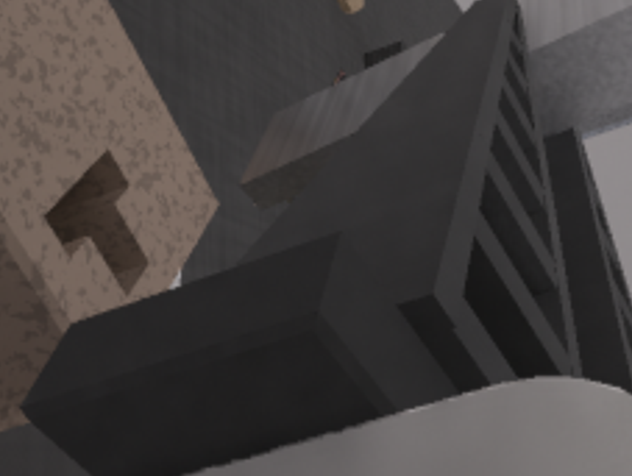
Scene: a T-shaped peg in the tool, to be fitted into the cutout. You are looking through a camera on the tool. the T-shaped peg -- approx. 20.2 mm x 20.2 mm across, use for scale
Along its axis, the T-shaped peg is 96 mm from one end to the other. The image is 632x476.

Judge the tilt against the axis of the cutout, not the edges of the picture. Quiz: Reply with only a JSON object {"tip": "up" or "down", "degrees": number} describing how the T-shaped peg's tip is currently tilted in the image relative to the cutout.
{"tip": "down", "degrees": 5}

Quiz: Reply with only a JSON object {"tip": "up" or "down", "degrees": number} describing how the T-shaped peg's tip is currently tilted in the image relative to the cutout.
{"tip": "down", "degrees": 5}

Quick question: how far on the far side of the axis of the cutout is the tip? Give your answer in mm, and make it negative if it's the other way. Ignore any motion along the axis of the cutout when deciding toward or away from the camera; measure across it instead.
6.1

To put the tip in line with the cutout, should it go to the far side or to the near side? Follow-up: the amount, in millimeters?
6.1 mm to the near side

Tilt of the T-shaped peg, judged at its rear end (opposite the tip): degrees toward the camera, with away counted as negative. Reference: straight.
11°

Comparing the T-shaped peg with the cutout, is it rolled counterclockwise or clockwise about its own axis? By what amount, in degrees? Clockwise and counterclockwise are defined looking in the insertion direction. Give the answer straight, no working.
8° counterclockwise

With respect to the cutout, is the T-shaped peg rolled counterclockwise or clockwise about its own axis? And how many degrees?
8° counterclockwise
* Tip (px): [289, 186]
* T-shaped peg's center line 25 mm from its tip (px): [402, 135]
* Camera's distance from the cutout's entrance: 16.5 cm
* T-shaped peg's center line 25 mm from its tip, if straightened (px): [415, 144]
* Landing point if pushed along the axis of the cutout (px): [132, 238]
